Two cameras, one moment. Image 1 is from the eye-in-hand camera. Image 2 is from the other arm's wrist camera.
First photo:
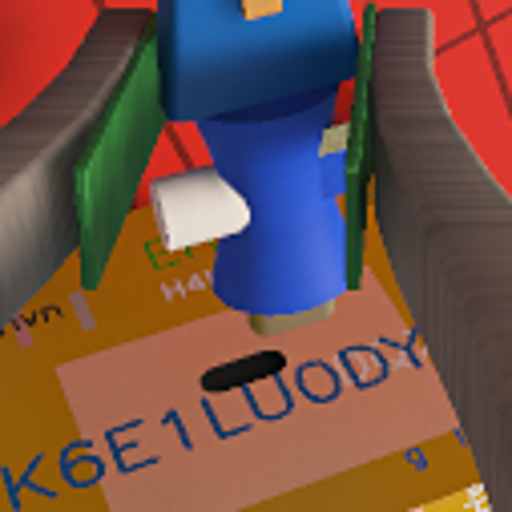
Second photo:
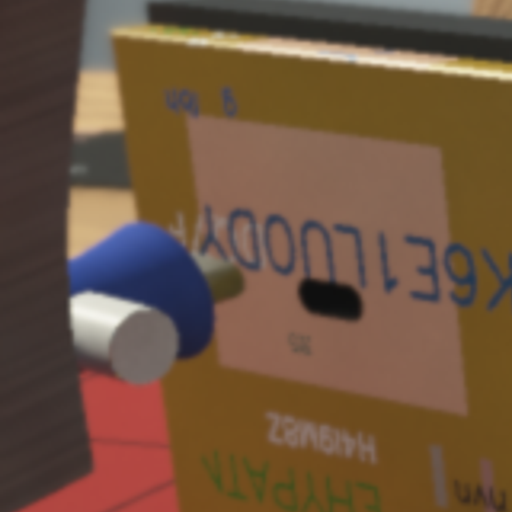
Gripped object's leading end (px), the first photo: (292, 318)
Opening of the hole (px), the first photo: (243, 371)
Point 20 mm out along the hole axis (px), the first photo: (227, 230)
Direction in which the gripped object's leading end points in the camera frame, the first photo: [0.06, 0.85, 0.52]
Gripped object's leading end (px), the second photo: (214, 273)
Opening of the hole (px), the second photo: (330, 299)
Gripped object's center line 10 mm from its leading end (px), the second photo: (126, 302)
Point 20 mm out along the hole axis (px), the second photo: (158, 344)
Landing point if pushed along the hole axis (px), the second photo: (293, 255)
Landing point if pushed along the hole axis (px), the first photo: (298, 382)

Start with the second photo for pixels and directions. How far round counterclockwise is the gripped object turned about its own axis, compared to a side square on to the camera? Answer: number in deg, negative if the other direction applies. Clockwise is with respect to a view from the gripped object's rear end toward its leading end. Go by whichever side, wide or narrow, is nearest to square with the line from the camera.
-21

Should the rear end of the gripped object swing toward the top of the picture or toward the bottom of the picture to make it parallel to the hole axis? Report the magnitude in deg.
4 degrees up

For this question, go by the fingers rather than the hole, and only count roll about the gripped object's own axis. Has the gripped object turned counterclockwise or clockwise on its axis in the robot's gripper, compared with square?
Counterclockwise

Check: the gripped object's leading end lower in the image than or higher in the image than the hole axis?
Higher

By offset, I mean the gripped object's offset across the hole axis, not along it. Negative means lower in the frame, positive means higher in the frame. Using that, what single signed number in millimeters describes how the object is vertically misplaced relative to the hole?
+5.3 mm

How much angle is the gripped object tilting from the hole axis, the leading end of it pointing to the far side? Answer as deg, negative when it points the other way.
-1

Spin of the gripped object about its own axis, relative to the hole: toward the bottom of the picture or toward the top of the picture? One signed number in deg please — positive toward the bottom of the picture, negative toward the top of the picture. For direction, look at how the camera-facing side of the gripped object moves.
+3

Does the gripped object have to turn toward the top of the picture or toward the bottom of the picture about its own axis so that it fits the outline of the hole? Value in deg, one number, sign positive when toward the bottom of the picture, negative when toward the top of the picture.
-3

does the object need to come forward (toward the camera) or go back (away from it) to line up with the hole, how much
forward, 3.4 mm

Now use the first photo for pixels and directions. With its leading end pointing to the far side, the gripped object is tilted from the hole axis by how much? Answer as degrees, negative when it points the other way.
-4

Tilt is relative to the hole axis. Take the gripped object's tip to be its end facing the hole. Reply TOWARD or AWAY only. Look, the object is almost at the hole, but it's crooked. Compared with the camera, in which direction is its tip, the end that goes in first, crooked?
TOWARD
